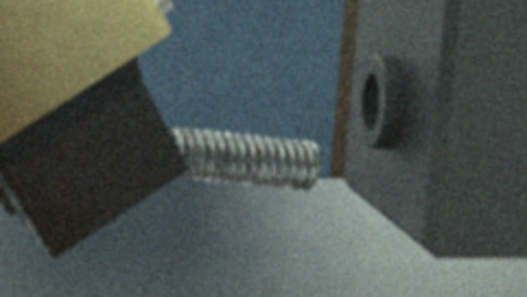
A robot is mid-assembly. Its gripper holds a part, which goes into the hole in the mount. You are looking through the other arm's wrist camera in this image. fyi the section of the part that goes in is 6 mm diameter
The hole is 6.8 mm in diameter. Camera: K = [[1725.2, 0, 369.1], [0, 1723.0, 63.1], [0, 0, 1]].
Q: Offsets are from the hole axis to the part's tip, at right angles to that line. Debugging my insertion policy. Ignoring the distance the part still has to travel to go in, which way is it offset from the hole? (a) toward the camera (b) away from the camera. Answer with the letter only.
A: b

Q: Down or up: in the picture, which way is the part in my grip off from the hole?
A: down

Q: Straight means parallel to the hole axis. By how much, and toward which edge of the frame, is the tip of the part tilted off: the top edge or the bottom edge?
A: 5° toward the bottom edge

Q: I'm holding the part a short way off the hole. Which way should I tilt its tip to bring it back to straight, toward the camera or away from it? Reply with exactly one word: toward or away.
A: toward

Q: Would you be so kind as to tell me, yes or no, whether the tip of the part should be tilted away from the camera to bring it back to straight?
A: No

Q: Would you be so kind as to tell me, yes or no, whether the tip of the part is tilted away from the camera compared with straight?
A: Yes
